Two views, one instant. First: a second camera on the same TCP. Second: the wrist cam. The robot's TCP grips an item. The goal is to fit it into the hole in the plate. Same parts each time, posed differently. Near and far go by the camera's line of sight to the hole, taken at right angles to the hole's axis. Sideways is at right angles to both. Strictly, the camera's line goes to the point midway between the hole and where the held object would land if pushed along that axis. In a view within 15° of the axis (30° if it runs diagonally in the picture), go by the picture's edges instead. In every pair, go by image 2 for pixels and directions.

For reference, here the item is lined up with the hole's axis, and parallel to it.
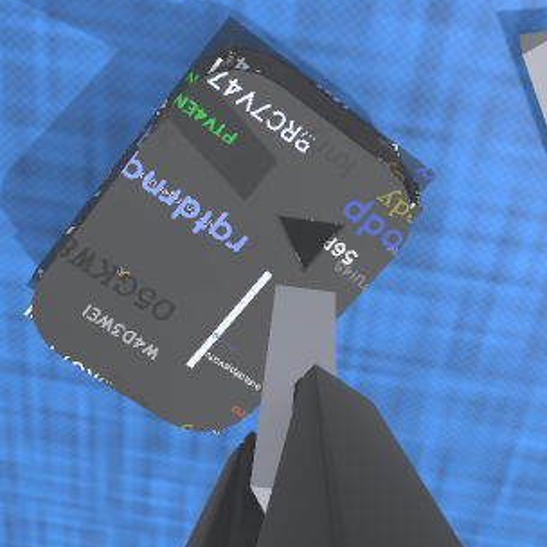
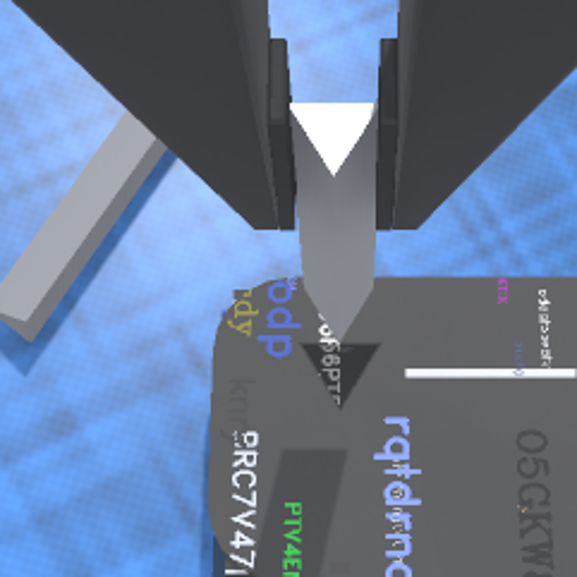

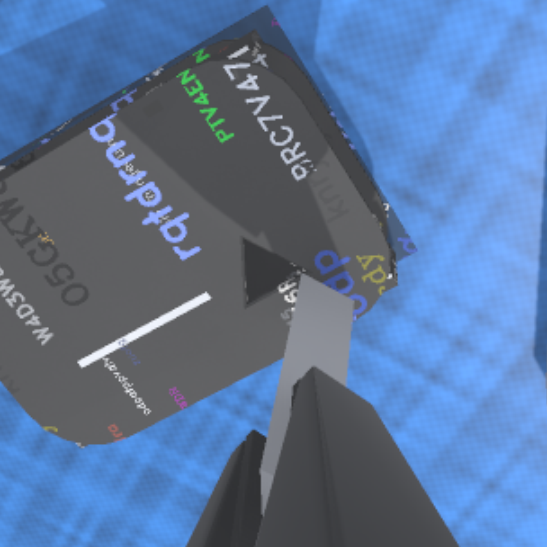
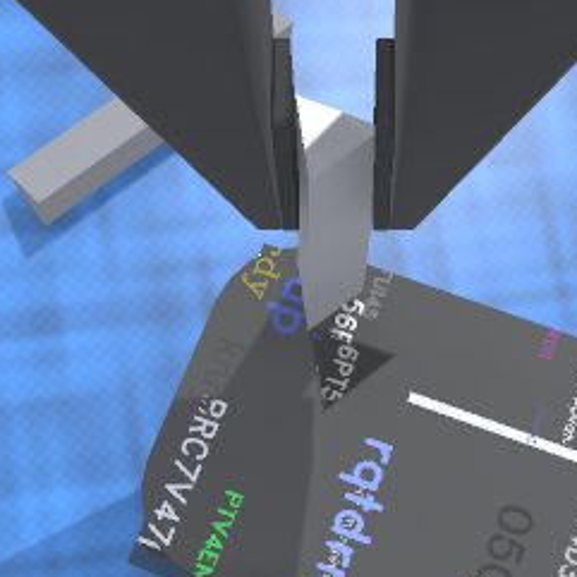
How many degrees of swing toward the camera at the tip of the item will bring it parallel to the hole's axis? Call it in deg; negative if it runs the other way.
1
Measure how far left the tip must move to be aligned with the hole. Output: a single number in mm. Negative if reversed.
-2
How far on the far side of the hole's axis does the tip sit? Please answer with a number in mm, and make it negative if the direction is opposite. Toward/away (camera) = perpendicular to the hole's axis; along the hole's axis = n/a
11
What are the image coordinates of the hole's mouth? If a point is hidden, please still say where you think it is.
x=342, y=363
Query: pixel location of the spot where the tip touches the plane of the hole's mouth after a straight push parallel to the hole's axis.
x=323, y=301

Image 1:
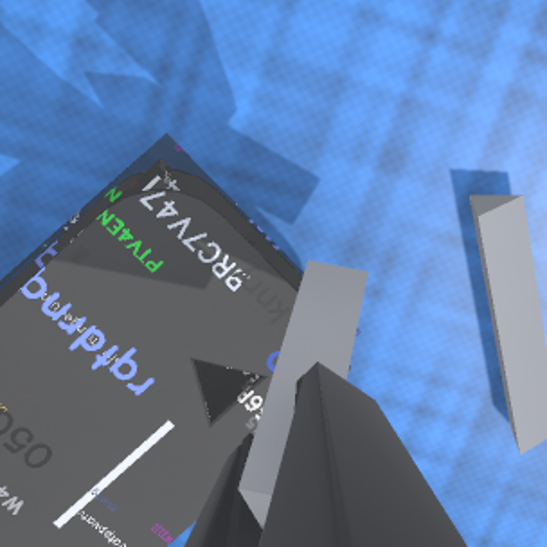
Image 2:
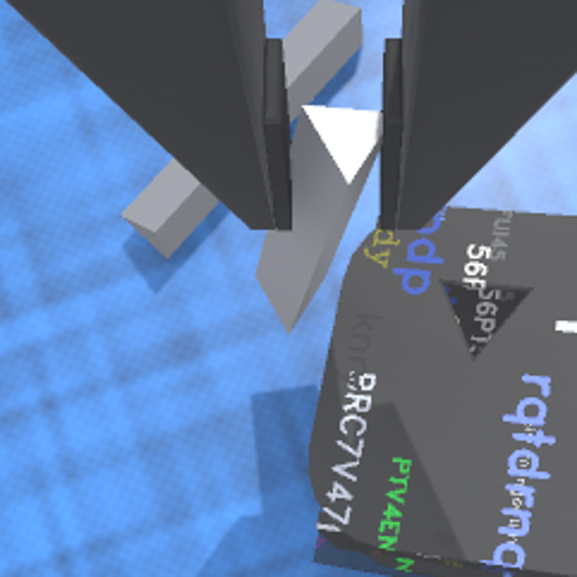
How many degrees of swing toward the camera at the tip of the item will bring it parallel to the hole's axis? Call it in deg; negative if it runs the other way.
12
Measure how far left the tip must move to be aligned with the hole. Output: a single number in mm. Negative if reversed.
-28
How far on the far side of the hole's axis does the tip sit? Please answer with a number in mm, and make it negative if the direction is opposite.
15
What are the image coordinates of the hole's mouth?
x=481, y=309
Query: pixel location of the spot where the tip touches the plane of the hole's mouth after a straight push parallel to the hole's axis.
x=294, y=303

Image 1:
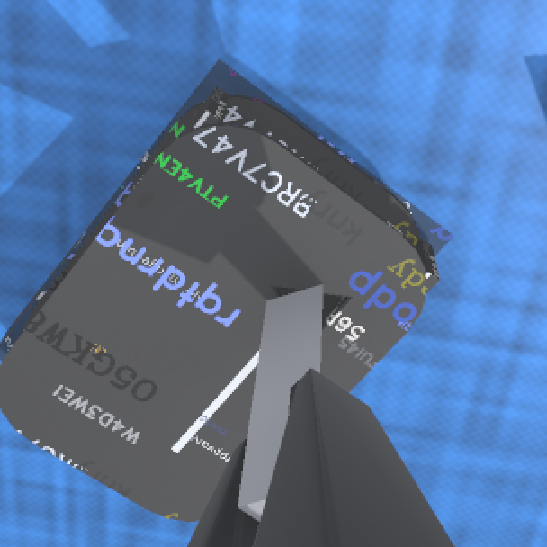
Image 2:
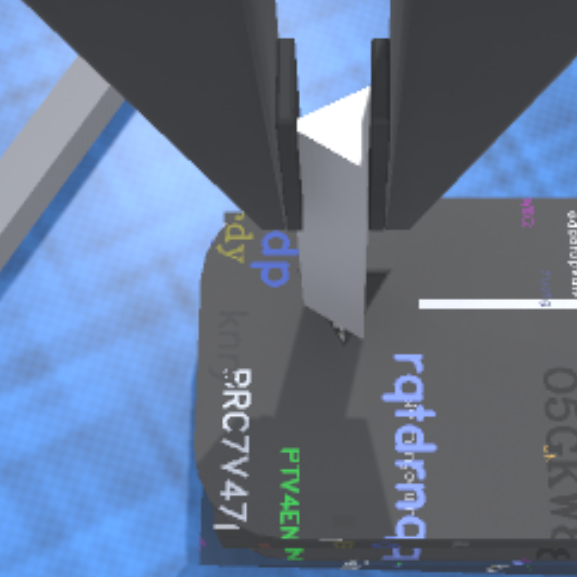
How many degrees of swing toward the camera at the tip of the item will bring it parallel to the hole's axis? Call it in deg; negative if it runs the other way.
0
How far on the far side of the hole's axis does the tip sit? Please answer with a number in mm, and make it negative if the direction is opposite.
-2
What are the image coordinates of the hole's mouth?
x=344, y=295
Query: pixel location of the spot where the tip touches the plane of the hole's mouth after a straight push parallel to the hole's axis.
x=344, y=306

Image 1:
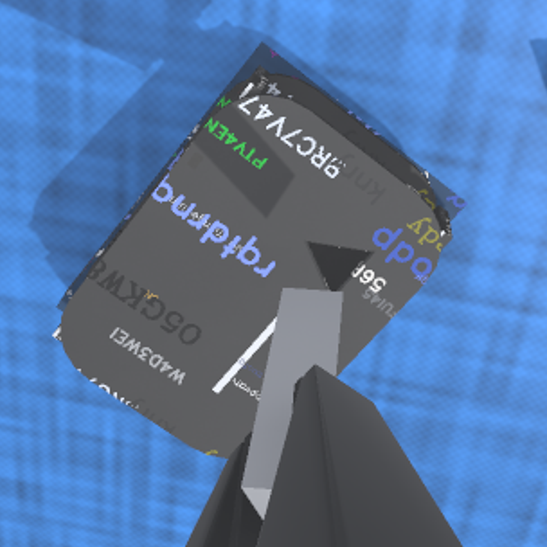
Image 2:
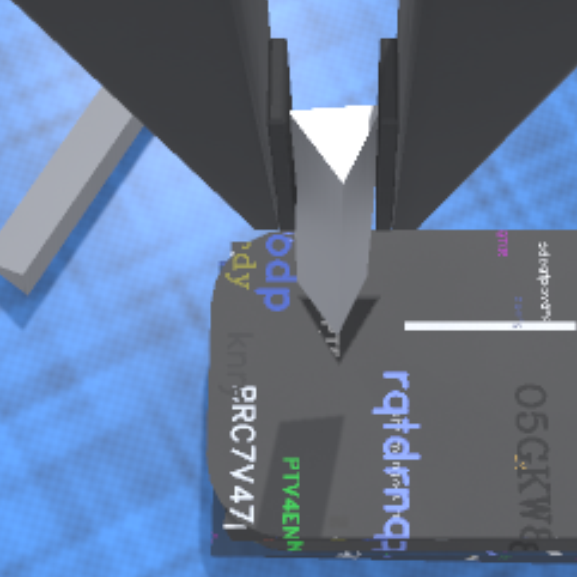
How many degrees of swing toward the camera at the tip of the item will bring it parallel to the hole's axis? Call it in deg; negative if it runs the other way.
-1
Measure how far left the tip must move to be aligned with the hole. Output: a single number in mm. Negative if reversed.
-1
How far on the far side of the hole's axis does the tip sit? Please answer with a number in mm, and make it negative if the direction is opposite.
-5
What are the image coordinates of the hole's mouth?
x=339, y=318
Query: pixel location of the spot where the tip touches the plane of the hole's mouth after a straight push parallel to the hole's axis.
x=335, y=344

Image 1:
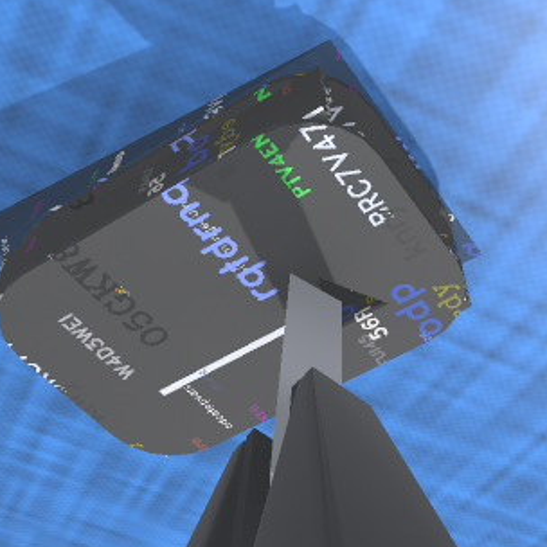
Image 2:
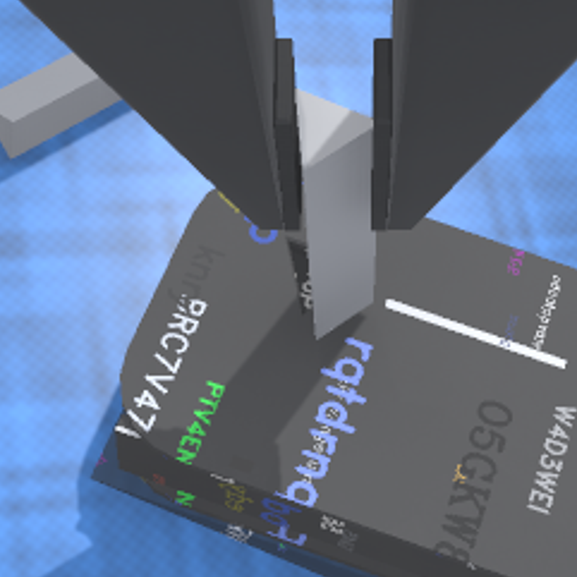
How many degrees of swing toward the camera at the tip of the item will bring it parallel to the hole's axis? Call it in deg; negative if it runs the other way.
10
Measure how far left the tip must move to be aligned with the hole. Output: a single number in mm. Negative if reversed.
3
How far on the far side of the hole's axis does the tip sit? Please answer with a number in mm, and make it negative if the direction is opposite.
-7
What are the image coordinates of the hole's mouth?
x=320, y=271
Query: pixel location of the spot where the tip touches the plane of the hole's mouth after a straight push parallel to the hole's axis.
x=332, y=310
